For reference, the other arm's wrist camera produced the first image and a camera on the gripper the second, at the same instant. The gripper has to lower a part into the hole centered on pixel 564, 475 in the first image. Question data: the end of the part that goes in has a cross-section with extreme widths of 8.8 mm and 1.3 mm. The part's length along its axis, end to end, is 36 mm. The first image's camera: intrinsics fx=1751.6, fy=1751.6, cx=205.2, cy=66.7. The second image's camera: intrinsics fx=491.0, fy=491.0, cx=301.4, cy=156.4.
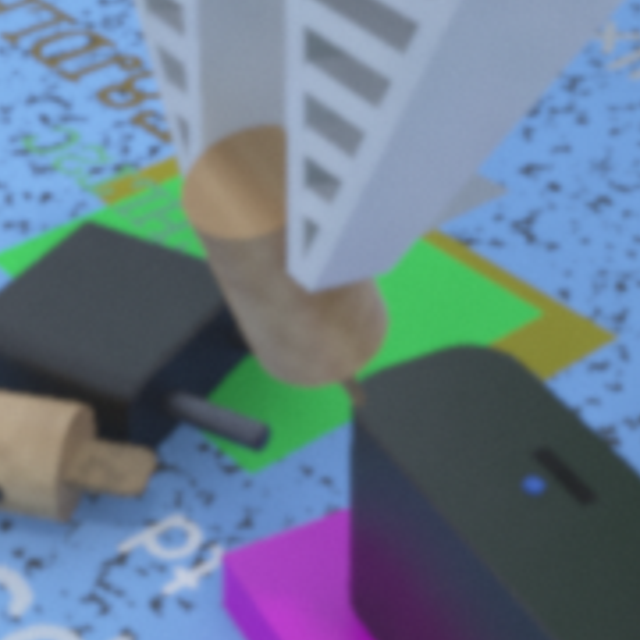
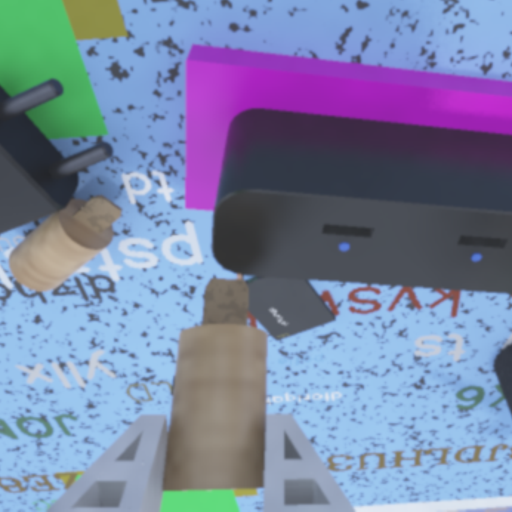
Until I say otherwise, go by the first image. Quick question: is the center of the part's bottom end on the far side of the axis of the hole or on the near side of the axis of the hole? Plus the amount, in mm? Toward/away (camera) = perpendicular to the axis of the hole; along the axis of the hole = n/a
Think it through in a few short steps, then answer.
The first image: tip at (347, 388), hole at (564, 475)
The second image: tip at (227, 279), hole at (348, 231)
Let g be the gap along the axis, d the offset away from the first image's camera, and s the offset to the right in the first image
s ≈ -24.8 mm
In the first image it looks 6.6 mm out along the axis: 0.76 g + 0.65 d + 0.05 s = 6.6
In the second image it looks 6.2 mm out along the axis: 0.69 g - 0.57 d - 0.44 s = 6.2
Solving: g = 1.6 mm, d = 10.2 mm
Answer: Far side, 10.2 mm
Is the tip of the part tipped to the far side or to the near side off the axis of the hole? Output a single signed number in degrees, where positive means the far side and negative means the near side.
15
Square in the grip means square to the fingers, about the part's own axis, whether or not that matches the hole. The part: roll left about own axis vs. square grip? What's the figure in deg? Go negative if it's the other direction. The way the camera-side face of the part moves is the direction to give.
8
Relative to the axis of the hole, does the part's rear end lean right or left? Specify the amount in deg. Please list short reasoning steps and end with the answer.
Tip at (347, 388)
30 mm back along its center line: (269, 216)
If it were straight, that would be at (350, 169)
The difference has a component of 74.8 px left
At about 9.23 px/mm, that's 74.8 / 9.23 = 8.1 mm
Its rear end leans asin(8.1 / 30) = 16° that way, so its tip points right
Answer: Left, 16°
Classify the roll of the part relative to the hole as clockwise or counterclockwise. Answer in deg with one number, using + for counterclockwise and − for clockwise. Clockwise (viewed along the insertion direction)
-3
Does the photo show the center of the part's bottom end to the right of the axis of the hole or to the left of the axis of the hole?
Left
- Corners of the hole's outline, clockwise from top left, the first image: (528, 452), (547, 445), (602, 499), (582, 507)
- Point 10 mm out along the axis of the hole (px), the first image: (570, 403)
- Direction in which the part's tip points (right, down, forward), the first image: [0.33, 0.72, 0.61]
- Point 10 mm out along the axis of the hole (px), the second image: (354, 269)
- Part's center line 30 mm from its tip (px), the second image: (216, 449)
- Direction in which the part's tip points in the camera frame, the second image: [-0.03, -0.83, 0.56]
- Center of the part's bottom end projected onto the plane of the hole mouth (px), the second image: (228, 273)
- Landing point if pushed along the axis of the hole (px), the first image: (347, 399)
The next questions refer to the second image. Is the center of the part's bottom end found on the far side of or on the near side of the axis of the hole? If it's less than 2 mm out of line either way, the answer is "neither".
Far side
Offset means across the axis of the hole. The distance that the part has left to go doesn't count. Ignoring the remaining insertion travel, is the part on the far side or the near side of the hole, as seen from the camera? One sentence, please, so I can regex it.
It is on the far side.
